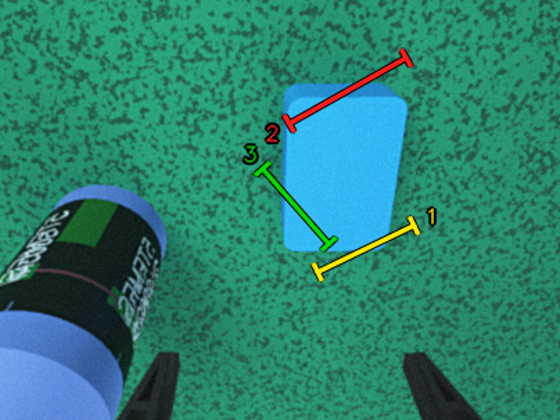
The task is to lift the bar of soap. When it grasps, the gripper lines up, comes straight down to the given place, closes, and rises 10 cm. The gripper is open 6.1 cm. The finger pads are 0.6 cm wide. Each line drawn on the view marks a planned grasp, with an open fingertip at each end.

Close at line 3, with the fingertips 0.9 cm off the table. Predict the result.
It slips out as the fingers close.
